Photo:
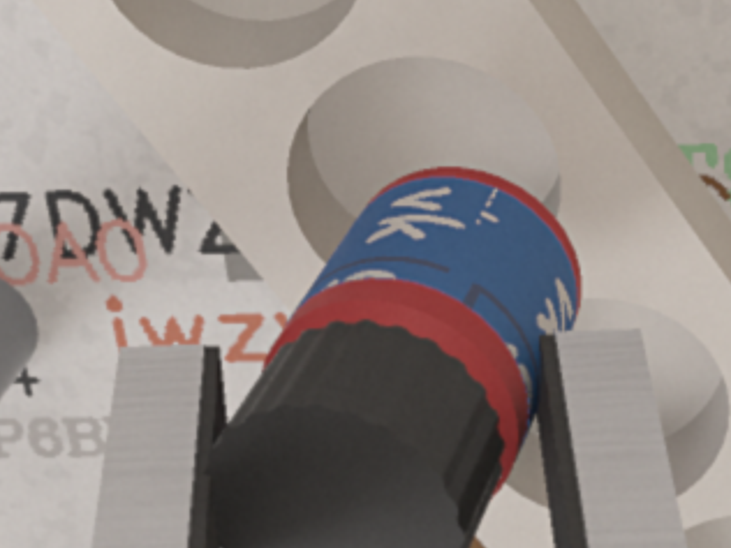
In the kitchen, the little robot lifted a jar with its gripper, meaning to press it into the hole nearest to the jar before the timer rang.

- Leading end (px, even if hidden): (469, 265)
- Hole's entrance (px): (422, 185)
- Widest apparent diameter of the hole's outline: 275 px
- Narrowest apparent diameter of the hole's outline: 246 px
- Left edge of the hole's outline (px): (288, 157)
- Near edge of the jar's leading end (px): (487, 181)
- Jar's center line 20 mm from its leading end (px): (405, 381)
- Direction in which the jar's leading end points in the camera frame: [0.31, -0.52, 0.79]
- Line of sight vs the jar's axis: 33°
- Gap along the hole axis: 11.3 mm
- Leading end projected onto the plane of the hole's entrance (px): (480, 208)
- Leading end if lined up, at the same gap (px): (409, 241)
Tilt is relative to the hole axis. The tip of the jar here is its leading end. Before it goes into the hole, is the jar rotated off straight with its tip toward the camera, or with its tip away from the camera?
It's rotated with its tip toward the camera.
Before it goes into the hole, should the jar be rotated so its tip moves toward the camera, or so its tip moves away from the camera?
It should be rotated so its tip moves away from the camera.
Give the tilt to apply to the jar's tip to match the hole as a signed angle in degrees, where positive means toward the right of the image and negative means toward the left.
-10°
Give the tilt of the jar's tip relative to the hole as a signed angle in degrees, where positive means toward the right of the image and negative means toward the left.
+10°
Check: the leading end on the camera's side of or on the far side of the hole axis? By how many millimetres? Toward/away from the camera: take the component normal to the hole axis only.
1.1 mm to the far side
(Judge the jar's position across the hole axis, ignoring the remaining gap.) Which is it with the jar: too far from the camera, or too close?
Too far from the camera, 1.1 mm.
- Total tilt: 10°
